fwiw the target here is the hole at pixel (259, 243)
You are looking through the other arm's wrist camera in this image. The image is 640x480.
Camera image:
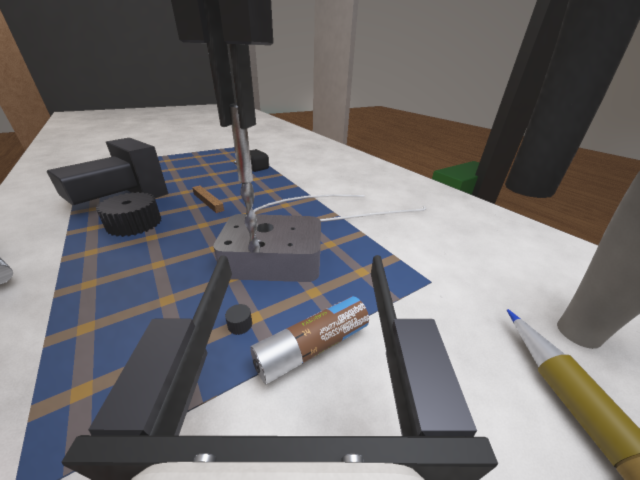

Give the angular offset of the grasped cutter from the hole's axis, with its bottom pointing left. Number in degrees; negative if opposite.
0
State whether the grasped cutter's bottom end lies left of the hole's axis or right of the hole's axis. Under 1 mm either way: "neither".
left
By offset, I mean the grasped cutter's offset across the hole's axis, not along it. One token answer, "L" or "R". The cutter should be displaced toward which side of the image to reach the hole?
R
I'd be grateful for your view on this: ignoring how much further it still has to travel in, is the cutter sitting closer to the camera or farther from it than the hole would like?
closer
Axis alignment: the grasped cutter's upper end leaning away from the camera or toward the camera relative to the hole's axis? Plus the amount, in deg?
0°
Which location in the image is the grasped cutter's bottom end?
(254, 250)
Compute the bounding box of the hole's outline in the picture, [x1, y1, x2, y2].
[253, 240, 265, 246]
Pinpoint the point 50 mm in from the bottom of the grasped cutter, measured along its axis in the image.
(246, 186)
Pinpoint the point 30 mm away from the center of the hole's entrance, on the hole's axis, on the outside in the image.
(255, 208)
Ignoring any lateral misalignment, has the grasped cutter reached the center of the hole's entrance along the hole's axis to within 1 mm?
yes
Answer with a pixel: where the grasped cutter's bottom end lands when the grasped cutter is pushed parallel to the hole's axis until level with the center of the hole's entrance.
(254, 251)
